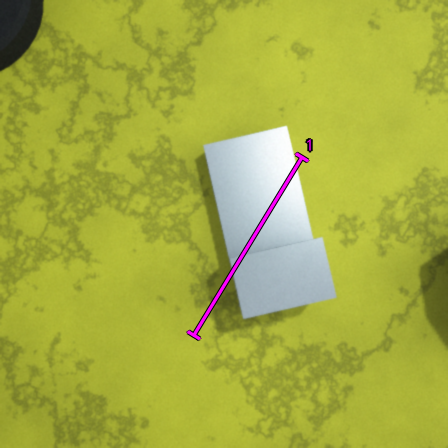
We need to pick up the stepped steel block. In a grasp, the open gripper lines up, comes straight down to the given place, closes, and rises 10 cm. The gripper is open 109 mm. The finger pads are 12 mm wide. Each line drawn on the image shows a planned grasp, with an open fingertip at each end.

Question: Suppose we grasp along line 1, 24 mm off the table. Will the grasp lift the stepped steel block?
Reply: No.
